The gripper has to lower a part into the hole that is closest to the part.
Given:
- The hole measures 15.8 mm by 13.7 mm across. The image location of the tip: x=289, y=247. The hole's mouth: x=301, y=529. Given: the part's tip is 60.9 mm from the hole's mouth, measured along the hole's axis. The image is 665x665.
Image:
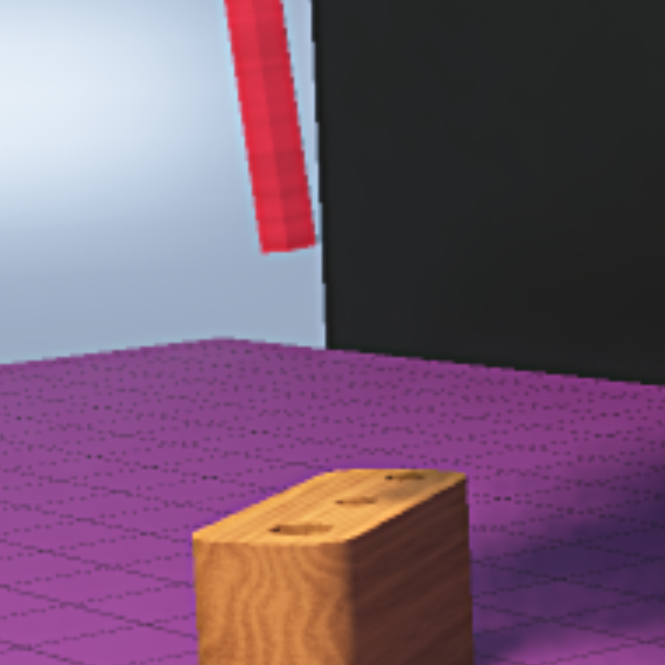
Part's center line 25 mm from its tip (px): x=272, y=131
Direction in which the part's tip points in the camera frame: [0.14, 0.98, 0.15]
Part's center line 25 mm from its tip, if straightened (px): x=283, y=129
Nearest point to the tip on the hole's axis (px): x=289, y=246
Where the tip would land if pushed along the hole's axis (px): x=301, y=529
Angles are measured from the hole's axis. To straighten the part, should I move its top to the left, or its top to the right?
Top to the right
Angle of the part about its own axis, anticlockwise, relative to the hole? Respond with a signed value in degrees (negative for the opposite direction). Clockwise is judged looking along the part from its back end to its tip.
20
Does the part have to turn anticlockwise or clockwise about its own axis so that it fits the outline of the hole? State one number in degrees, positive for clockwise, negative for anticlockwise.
20
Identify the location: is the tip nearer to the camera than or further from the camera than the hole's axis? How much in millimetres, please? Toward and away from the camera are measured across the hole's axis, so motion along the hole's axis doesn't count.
Hard to tell from this view: somewhere between 10 mm nearer and 8 mm further. I'd look again from closer, or from another side.
